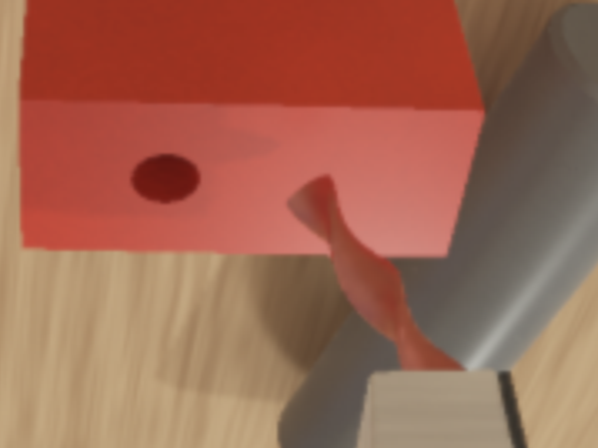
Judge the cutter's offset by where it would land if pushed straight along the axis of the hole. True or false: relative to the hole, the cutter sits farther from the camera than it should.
False

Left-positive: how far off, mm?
-12.2 mm

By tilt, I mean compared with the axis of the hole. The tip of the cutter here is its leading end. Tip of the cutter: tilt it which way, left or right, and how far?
22° to the right
